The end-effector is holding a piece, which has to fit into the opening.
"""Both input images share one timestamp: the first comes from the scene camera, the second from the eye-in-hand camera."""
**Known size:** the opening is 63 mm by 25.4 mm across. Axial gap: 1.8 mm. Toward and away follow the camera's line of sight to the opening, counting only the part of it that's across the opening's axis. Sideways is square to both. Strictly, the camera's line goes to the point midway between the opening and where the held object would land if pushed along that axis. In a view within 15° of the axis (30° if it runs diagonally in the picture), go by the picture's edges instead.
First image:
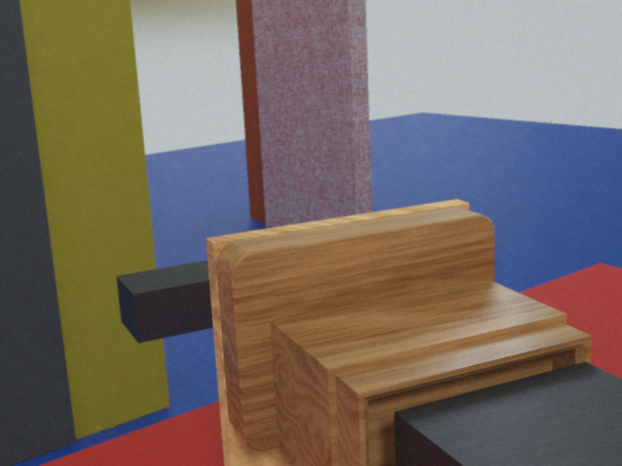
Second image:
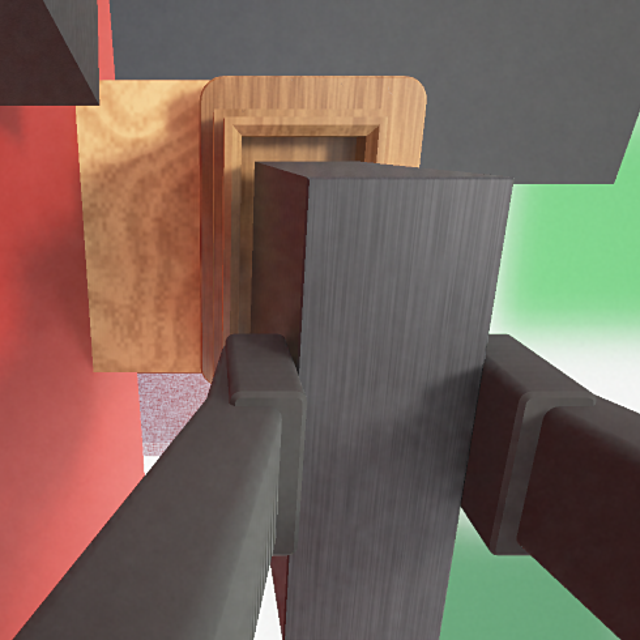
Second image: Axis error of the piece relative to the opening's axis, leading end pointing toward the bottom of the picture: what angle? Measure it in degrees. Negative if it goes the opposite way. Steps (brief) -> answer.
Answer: Leading end at [298, 303]
50 mm back along its center line: [346, 384]
If it were straight, that would be at [344, 381]
The difference has a component of 2.1 px toward the bottom of the picture
At about 6.56 px/mm, that's 2.1 / 6.56 = 0.3 mm
Its back end leans asin(0.3 / 50) = 0° that way
=> 0

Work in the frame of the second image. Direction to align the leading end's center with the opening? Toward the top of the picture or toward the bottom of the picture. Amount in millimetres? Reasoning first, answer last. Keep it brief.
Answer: Leading end at [298, 303], opening at [297, 291]
Gap along the axis ≈ 1.8 mm
Pushed straight in, it lands at [297, 302]
Its miss has a component of 10.8 px toward the bottom of the picture
Scale that way ≈ 4.52 px/mm
Offset = 10.8 / 4.52 = 2.4 mm
=> up, 2.4 mm
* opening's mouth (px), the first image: [482, 421]
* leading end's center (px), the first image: [494, 422]
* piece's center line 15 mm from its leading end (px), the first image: [532, 447]
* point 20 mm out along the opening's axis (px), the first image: [532, 456]
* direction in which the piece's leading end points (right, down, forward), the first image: [-0.41, -0.20, 0.89]
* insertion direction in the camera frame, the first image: [-0.41, -0.21, 0.89]
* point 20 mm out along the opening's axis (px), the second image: [311, 313]
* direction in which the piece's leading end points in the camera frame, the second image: [-0.01, -0.36, 0.93]
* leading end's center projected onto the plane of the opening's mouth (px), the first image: [489, 419]

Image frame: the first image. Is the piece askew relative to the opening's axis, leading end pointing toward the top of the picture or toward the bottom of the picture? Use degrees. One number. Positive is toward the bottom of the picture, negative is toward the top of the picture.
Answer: +1
